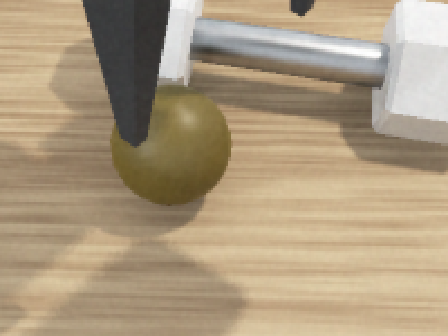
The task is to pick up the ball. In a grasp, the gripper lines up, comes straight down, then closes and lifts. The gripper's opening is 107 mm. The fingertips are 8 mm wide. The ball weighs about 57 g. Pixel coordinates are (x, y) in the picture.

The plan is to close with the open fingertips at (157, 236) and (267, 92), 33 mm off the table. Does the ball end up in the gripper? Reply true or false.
false
